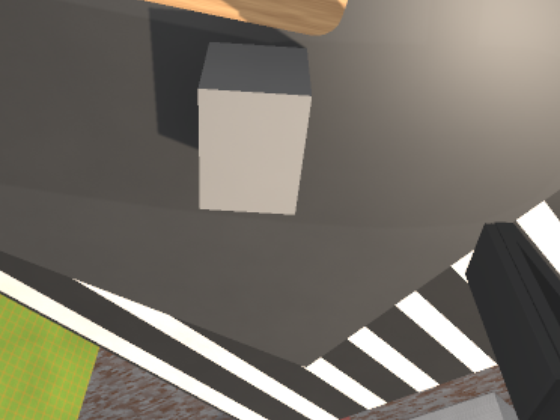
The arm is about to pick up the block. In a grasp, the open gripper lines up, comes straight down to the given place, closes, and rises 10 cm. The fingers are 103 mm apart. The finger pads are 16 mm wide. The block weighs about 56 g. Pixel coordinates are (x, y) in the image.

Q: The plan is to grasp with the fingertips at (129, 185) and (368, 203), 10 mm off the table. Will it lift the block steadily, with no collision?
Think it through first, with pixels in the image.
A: Way in: clear.
Between the pads: nothing. They close 5 mm to the side of it.
Answer: No
